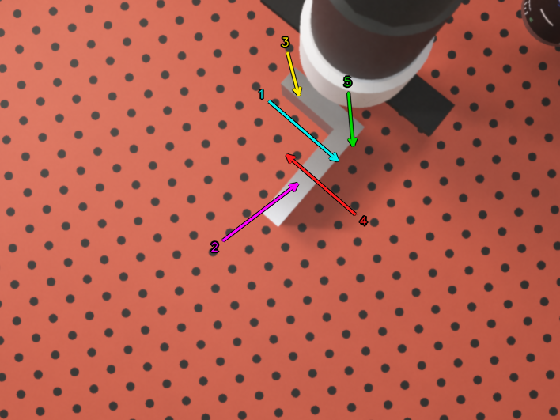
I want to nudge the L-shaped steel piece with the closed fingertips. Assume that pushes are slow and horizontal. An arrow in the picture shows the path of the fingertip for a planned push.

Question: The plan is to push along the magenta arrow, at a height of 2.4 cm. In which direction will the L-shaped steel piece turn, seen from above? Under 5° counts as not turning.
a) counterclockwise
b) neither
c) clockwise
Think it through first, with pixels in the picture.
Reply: The push goes from (223, 240) to (296, 184).
In the picture, it goes mostly right.
The center of mass is at (312, 147).
The push's line passes below the center of mass.
Pushing right, below the center of mass, turns it counterclockwise.
Answer: a
